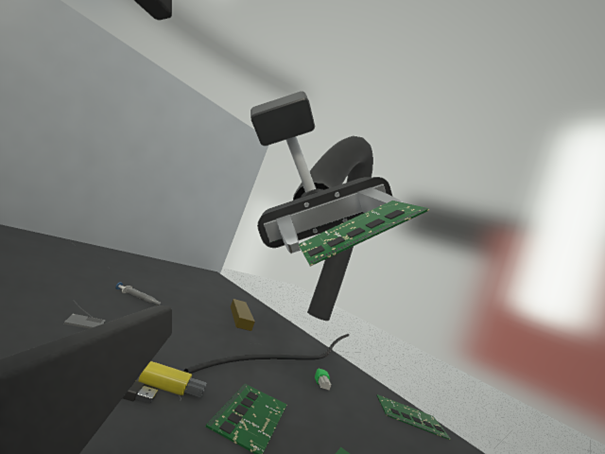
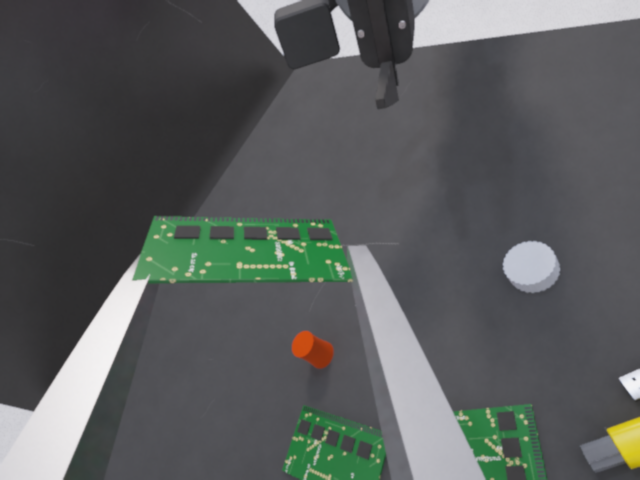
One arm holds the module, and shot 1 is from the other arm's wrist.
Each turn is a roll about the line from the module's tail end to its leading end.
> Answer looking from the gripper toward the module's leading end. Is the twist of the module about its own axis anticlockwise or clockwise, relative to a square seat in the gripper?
Clockwise
